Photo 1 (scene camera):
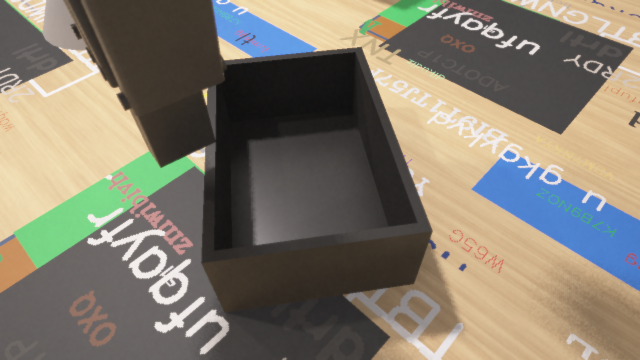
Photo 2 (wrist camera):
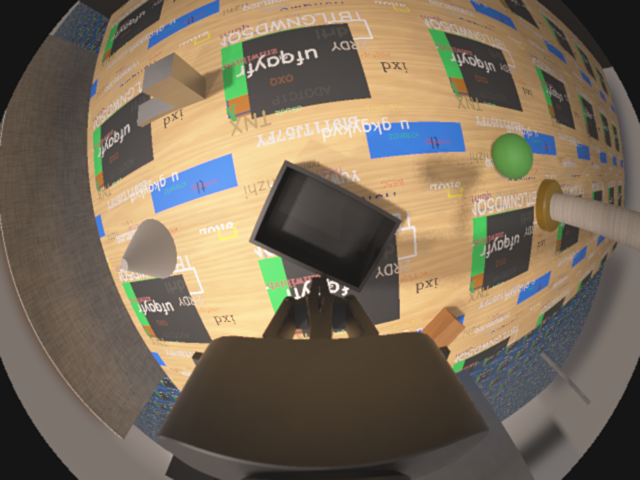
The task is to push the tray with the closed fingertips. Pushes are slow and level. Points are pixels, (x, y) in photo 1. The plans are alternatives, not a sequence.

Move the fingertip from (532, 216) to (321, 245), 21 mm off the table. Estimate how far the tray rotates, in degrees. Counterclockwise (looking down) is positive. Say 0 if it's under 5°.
-33

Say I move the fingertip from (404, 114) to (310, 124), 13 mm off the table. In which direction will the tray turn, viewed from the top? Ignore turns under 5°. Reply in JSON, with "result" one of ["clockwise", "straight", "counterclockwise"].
{"result": "counterclockwise"}

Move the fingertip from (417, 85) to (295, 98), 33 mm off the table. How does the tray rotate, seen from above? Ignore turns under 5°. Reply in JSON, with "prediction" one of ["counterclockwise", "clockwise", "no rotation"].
{"prediction": "counterclockwise"}

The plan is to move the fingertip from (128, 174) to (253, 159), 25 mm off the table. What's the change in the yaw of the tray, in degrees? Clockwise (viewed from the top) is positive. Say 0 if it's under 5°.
0

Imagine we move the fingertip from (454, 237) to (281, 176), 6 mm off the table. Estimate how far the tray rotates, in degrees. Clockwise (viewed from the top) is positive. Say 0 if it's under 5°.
14

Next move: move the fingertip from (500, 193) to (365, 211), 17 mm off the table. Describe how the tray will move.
It slides, and turns clockwise by about 20° (seen from above).
